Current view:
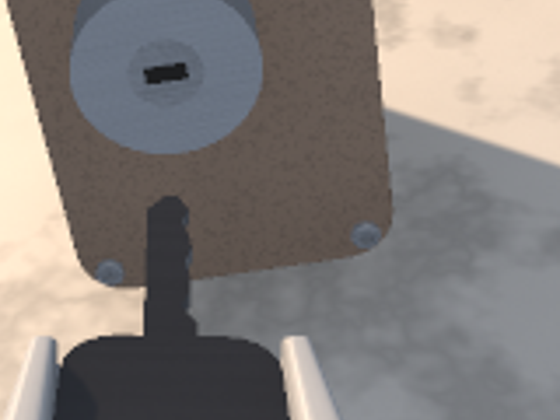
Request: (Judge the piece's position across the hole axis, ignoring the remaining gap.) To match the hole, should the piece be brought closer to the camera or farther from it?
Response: Closer

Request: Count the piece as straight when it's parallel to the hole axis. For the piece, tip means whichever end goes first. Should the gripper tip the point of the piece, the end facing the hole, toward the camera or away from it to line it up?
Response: Toward the camera

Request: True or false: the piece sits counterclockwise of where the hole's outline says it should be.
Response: False.

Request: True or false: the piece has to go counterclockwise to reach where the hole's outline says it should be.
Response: True.
